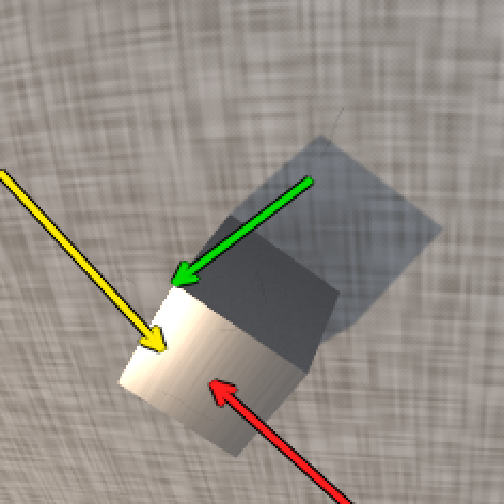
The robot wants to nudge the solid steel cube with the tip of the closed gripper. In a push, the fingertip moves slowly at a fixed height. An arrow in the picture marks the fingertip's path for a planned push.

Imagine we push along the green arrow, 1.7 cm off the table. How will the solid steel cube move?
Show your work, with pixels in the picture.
The push goes from (309, 181) to (176, 281).
In the picture, it goes mostly left.
The center of mass is at (230, 335). Projected to the push's height, it's at (225, 343).
The push's line passes above the center of mass.
Pushing left, above the center of mass, turns it counterclockwise.
Answer: It slides, and turns counterclockwise by about 40° (seen from above).
